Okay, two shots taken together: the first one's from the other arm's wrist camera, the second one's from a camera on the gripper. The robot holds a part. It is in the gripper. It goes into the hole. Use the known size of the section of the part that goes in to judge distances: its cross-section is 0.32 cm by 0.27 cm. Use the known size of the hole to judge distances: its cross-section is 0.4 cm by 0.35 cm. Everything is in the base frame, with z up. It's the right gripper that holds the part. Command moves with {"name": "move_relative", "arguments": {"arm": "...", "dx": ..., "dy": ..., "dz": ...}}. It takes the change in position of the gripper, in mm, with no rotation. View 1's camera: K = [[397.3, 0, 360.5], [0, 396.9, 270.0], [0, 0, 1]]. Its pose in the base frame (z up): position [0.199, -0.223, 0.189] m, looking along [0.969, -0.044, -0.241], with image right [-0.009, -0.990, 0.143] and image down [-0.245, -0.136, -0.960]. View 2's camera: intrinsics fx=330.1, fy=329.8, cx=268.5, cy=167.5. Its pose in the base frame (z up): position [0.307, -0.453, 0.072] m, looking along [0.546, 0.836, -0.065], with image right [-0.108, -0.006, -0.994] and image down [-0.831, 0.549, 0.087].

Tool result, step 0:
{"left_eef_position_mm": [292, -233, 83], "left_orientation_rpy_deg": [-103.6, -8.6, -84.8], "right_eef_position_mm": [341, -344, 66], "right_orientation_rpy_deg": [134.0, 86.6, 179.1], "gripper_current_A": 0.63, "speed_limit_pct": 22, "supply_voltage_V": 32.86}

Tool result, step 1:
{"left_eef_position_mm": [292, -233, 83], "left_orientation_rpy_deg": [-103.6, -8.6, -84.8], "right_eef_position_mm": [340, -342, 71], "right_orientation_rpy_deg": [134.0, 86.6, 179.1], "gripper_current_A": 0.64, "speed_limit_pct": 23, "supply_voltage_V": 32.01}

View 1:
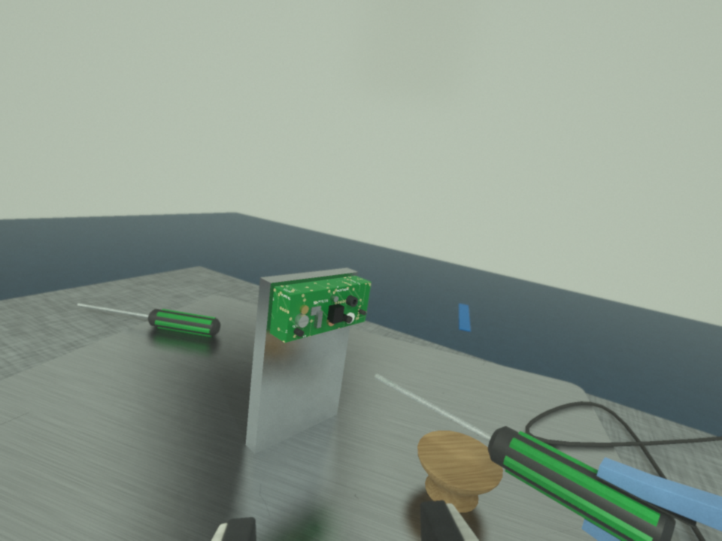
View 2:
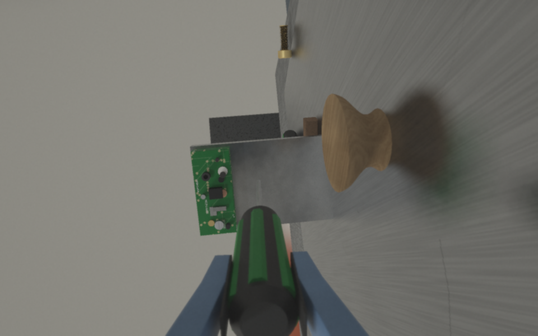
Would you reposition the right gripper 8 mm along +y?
{"name": "move_relative", "arguments": {"arm": "right", "dx": 0, "dy": 8, "dz": 0}}
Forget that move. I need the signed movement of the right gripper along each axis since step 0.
[-1, 2, 5]
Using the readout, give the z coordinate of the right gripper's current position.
71 mm
